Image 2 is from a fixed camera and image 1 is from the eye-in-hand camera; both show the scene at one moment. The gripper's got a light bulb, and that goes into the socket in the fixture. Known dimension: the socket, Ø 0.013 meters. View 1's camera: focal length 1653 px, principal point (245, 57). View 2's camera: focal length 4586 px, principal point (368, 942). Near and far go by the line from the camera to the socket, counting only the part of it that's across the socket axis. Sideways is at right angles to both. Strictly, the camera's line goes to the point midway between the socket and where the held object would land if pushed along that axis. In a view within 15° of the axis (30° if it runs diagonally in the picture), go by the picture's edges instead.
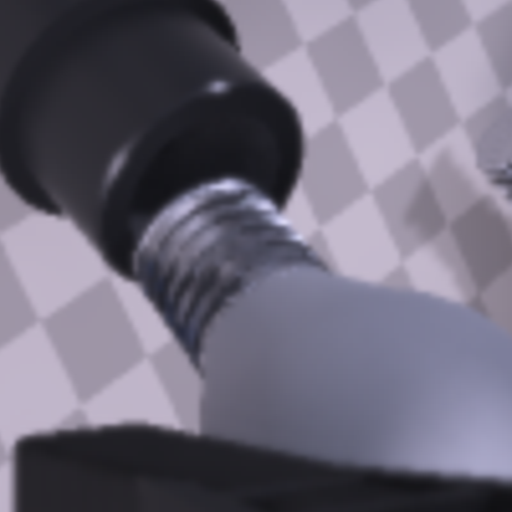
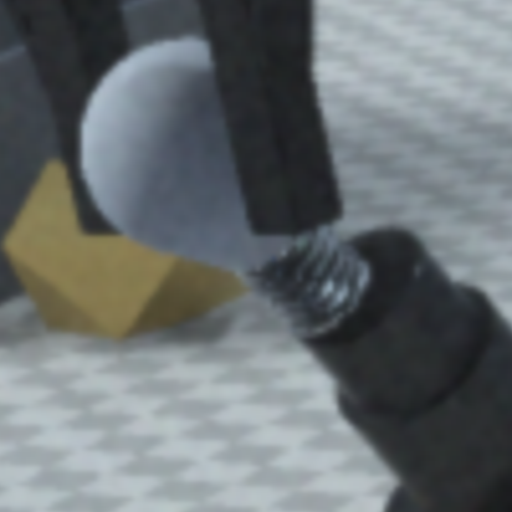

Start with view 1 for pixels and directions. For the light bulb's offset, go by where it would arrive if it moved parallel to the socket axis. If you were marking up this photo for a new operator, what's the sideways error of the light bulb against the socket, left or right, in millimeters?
Left, 2.8 mm

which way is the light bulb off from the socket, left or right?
left

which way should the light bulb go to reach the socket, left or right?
right

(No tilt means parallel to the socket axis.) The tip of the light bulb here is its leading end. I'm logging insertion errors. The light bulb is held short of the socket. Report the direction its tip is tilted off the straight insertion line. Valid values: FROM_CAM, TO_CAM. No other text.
FROM_CAM

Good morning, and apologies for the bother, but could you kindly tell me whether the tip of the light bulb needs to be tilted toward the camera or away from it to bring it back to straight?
Toward

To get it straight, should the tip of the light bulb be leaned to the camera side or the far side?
Lean it 4° to the camera side.

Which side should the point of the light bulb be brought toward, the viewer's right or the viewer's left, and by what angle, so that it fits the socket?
The viewer's left, 4°

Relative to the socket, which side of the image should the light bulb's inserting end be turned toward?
Left

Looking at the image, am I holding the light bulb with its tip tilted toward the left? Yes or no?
No

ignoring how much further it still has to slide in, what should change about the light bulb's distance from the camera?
make it closer

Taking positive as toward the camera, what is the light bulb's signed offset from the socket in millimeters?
-2.3 mm
